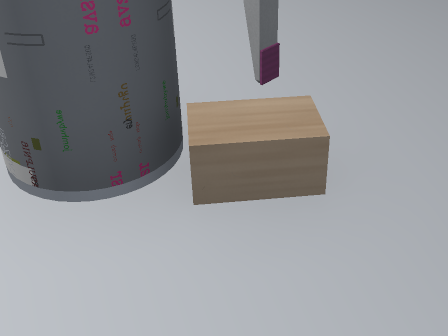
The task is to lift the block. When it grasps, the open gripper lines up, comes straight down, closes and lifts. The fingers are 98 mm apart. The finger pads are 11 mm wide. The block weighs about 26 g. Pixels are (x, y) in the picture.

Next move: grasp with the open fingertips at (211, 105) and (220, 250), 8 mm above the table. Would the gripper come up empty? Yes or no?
No
